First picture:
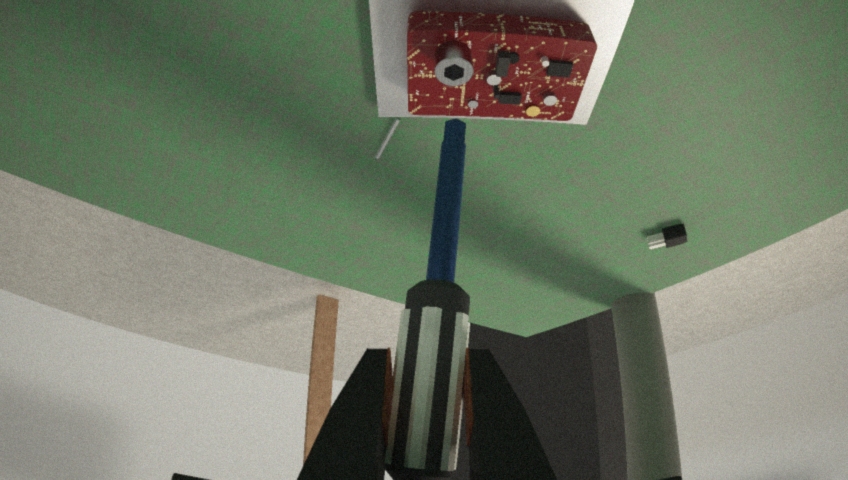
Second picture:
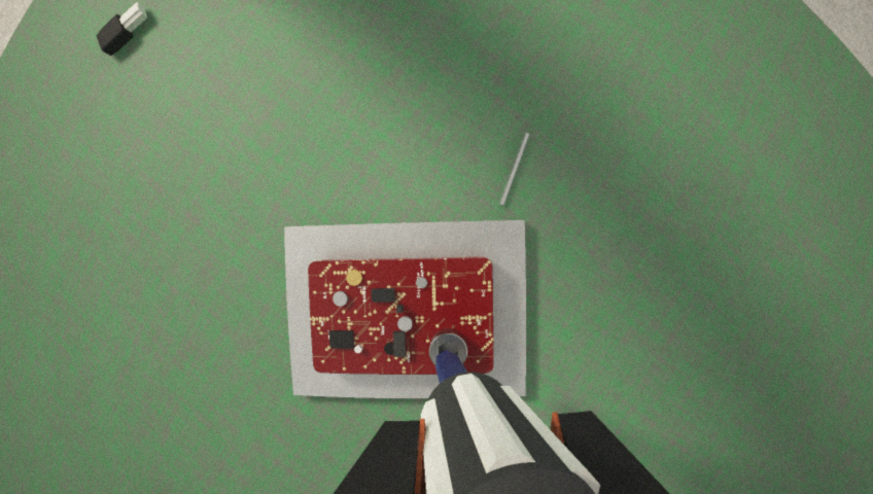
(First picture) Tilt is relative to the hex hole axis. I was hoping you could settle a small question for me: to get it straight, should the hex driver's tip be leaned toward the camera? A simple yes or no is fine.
No

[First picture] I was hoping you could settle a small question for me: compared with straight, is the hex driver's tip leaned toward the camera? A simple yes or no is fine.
Yes

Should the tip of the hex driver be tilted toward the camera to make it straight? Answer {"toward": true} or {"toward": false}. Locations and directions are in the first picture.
{"toward": false}

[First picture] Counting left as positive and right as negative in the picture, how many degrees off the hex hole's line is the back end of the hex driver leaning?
6°

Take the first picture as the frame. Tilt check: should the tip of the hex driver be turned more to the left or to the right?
left

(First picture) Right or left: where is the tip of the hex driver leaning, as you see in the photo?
right

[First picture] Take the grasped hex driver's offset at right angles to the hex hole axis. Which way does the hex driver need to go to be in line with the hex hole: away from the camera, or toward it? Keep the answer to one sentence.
It needs to go toward the camera.
